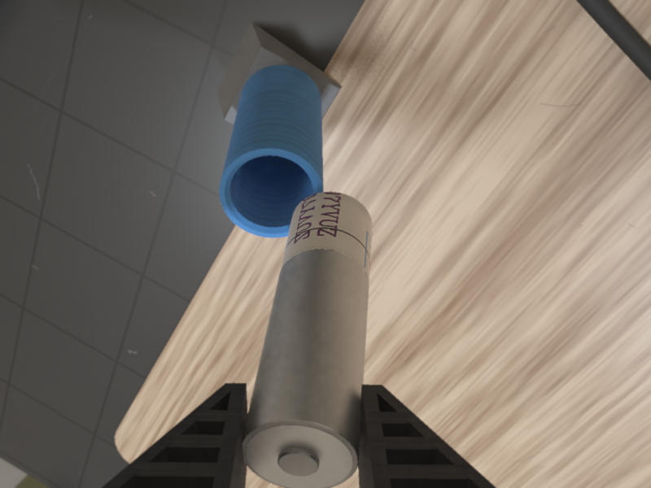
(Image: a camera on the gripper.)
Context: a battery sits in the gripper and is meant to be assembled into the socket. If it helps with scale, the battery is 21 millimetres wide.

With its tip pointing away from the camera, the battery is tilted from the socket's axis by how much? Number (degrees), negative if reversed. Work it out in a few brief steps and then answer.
If it were straight, the battery would be seen about 33° from end-on
It's seen about 36° from end-on
Its back end leans 36 - 33 = 3° farther from the camera, so its tip points closer to the camera
=> -3
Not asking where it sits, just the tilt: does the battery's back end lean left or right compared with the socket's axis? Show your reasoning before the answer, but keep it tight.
Tip at x=332, y=224
50 mm back along its center line: x=311, y=372
If it were straight, that would be at x=337, y=364
The difference has a component of 25.4 px left
At about 5.03 px/mm, that's 25.4 / 5.03 = 5.0 mm
Its back end leans asin(5.0 / 50) = 6° that way, so its tip points right
=> Left
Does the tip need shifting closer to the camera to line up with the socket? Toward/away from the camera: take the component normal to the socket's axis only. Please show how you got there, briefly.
Tip at x=332, y=224, socket at x=271, y=195
Gap along the axis ≈ 4.2 mm
Pushed straight in, it lands at x=331, y=216
Its miss has a component of 18.9 px farther from the camera
Scale that way ≈ 3.26 px/mm
Offset = 18.9 / 3.26 = 5.8 mm
=> Yes
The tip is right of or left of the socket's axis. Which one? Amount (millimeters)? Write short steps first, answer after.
Tip at x=332, y=224, socket at x=271, y=195
Gap along the axis ≈ 4.2 mm
Pushed straight in, it lands at x=331, y=216
Its miss has a component of 60.8 px right
Scale that way ≈ 3.83 px/mm
Offset = 60.8 / 3.83 = 15.9 mm
=> 15.9 mm right
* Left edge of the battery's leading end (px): x=291, y=221
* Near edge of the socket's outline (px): x=271, y=157
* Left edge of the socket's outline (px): x=229, y=193
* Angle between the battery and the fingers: 8 degrees
